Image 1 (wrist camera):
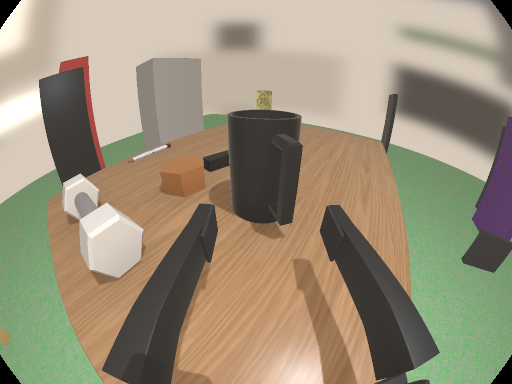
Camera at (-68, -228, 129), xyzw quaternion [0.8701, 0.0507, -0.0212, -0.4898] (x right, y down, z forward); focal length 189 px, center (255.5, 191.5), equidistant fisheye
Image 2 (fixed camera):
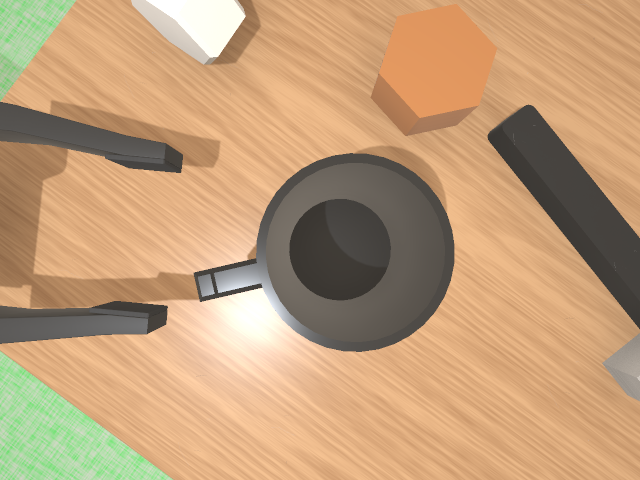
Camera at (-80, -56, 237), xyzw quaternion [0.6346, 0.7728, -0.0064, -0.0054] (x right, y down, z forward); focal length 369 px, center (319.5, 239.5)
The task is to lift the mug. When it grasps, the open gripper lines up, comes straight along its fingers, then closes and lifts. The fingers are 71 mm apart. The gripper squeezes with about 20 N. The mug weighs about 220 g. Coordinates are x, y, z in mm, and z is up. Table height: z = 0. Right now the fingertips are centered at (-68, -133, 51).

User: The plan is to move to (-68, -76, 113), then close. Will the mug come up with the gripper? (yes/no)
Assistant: no

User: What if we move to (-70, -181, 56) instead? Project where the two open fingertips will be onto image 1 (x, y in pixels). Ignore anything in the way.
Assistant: (185, 273) and (336, 274)

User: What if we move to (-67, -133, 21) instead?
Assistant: (223, 249) and (315, 248)

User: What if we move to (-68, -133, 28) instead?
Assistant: (220, 242) and (315, 242)

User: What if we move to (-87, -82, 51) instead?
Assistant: (212, 180) and (292, 181)
